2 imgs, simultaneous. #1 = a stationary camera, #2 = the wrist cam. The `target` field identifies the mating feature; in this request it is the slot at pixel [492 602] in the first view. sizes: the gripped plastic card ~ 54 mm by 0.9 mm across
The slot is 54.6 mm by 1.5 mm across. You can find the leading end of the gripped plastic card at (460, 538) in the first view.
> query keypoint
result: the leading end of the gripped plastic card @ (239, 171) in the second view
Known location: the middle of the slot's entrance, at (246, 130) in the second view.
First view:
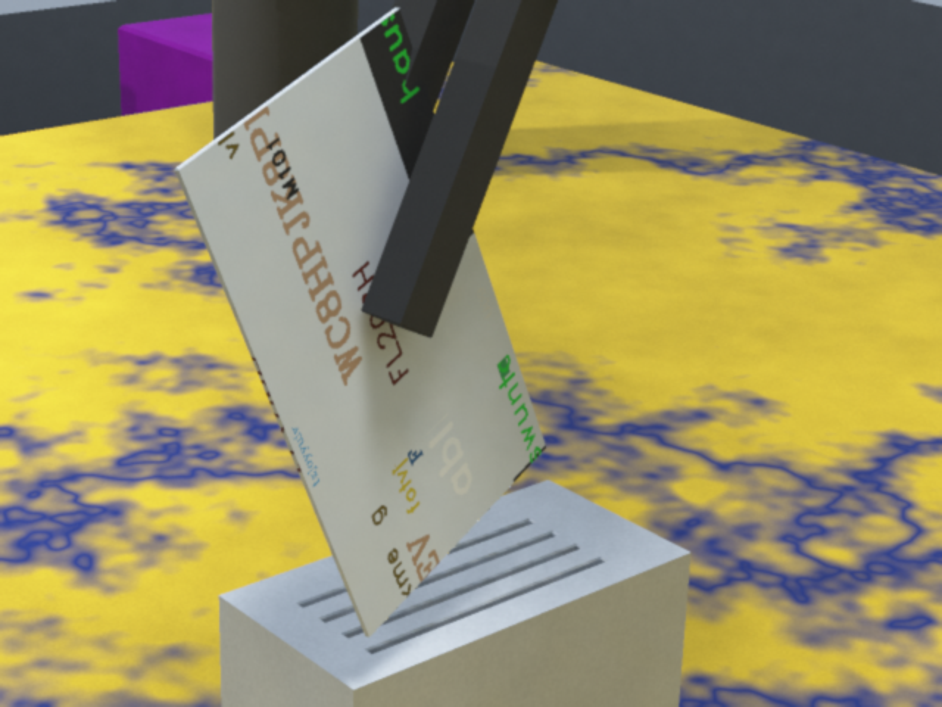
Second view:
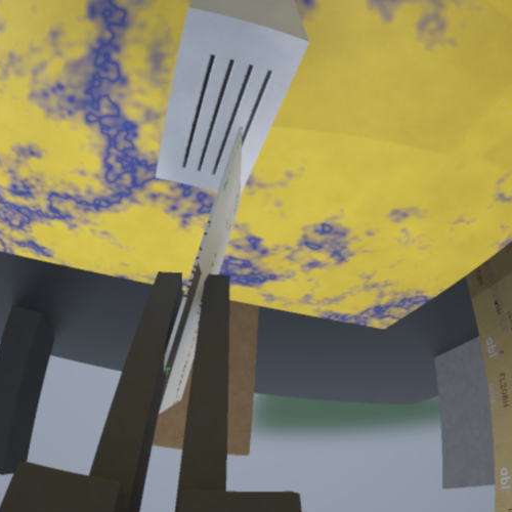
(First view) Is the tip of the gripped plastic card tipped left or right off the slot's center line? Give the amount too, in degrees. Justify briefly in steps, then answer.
Tip at (460, 538)
50 mm back along its center line: (368, 287)
If it were straight, that would be at (469, 261)
The difference has a component of 98.6 px left
At about 6.23 px/mm, that's 98.6 / 6.23 = 15.8 mm
Its tail end leans asin(15.8 / 50) = 18° that way, so its tip points right
Answer: 18° right
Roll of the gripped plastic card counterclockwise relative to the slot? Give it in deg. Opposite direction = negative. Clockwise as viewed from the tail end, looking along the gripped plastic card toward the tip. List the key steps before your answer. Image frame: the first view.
Across its tip, its midline runs from (372, 632) to (540, 452)
Matched to the slot, that would run from (348, 624) to (564, 458)
So it's rolled about 13° counterclockwise
Answer: 13
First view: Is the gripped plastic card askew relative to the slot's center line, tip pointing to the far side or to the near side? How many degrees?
7° to the far side
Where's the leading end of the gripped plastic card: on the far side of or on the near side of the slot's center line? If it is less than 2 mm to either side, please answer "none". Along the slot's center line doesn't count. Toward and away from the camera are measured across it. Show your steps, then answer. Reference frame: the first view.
The first view: tip at (460, 538), slot at (492, 602)
The second view: tip at (239, 171), slot at (246, 130)
Let g be the gap along the axis, d the offset away from the first view's camera, and s the offset to the right in the first view
s ≈ -5.8 mm
In the first view it looks 10.8 mm out along the axis: 0.87 g + 0.49 d = 10.8
In the second view it looks 15.5 mm out along the axis: 0.57 g - 0.68 d - 0.46 s = 15.5
Solving: g = 15.7 mm, d = -5.8 mm
Answer: Near side
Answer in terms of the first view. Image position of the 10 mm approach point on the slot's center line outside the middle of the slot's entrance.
(494, 552)
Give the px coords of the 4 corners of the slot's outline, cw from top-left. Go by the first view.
(370, 647), (597, 558), (602, 561), (376, 651)
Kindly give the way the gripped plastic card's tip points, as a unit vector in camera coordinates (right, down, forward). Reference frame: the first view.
[0.30, 0.84, 0.45]
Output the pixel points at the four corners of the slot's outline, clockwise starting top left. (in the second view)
(267, 72), (271, 73), (230, 177), (227, 176)
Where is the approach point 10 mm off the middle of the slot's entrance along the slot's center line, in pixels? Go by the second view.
(245, 145)
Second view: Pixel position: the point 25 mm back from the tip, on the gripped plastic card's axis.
(221, 231)
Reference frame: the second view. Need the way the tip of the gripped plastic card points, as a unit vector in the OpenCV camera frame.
[0.28, -0.93, 0.23]
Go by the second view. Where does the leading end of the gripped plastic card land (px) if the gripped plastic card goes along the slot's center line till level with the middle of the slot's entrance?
(241, 146)
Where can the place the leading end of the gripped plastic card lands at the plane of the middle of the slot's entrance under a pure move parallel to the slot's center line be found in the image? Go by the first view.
(458, 617)
